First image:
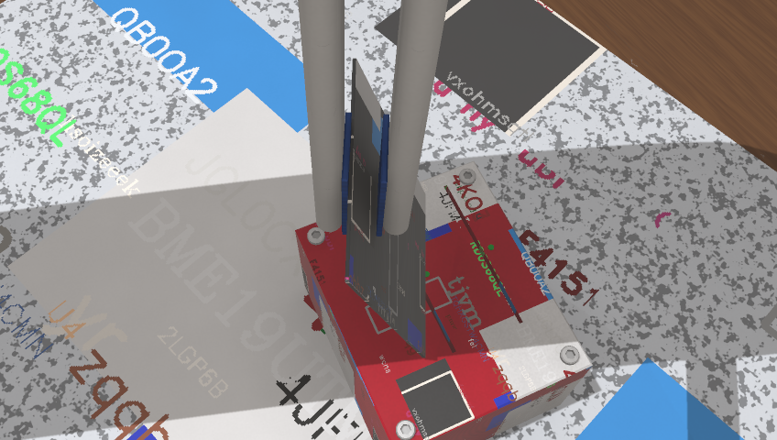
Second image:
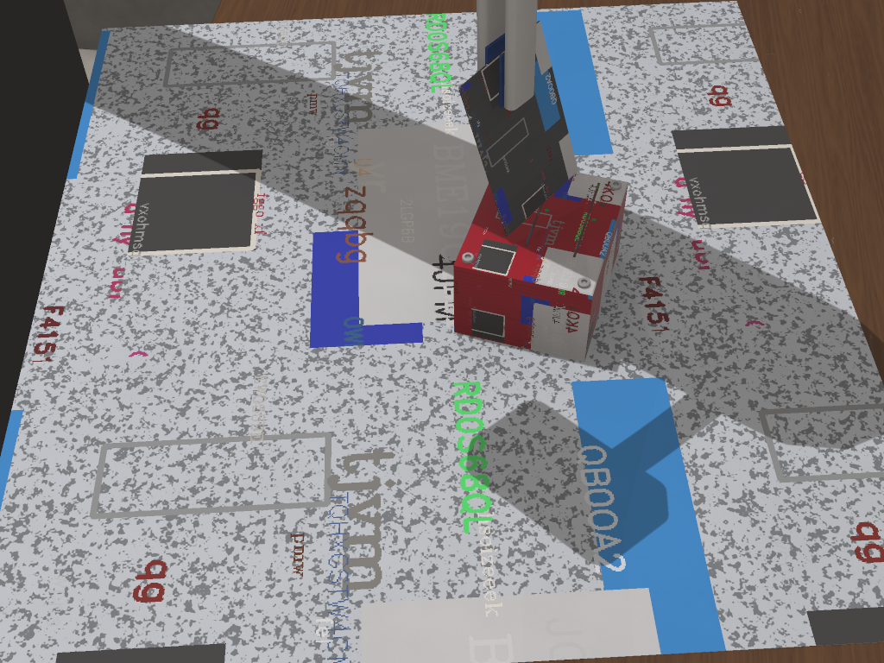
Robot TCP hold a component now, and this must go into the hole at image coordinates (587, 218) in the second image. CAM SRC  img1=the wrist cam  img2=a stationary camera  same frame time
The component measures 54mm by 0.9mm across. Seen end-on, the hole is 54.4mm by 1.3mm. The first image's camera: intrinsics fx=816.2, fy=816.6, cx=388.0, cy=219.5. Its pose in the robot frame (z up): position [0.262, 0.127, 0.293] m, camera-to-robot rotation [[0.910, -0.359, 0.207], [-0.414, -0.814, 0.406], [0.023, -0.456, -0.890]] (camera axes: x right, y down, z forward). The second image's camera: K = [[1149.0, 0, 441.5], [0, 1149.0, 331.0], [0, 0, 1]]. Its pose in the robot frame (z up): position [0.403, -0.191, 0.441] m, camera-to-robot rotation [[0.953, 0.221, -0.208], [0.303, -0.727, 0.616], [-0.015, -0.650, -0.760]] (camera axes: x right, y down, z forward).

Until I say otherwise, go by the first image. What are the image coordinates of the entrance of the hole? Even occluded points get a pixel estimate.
(481,251)

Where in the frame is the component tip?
(424,273)

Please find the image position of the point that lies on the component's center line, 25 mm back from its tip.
(407,248)

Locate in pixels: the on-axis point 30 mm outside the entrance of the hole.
(494,208)

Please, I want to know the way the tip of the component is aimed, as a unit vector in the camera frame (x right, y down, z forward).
[0.23, 0.34, 0.91]

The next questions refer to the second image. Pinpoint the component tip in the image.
(542,203)

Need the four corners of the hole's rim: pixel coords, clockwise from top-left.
(597,184), (599,184), (575,255), (573,255)

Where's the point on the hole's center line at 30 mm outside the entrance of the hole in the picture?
(592,172)

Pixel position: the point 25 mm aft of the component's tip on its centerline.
(531,162)

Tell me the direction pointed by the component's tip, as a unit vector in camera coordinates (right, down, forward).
[0.28, 0.69, 0.67]

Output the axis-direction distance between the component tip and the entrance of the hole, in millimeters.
6 mm

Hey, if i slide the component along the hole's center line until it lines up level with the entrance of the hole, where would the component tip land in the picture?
(542,211)

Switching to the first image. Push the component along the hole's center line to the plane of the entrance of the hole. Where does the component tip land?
(423,280)

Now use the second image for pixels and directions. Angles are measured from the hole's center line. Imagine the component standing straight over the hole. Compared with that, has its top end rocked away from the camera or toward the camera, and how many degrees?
Away from the camera, 3 degrees.

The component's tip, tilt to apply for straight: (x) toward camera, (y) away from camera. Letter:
y

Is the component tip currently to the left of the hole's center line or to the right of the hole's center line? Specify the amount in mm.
Left, 22 mm

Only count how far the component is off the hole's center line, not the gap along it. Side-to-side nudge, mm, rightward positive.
22 mm

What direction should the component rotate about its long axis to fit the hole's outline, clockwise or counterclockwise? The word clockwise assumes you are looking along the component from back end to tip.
Counterclockwise

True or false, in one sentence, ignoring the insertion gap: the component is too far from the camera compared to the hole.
True, it is too far from the camera.

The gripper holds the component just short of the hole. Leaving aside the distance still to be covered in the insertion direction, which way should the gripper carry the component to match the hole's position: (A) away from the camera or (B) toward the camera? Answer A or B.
B

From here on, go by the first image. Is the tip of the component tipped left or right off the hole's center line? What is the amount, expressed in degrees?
Right, 13 degrees

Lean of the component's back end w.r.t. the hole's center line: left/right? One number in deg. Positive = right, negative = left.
-13

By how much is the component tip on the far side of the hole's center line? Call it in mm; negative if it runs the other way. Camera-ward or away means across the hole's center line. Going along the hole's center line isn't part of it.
-15
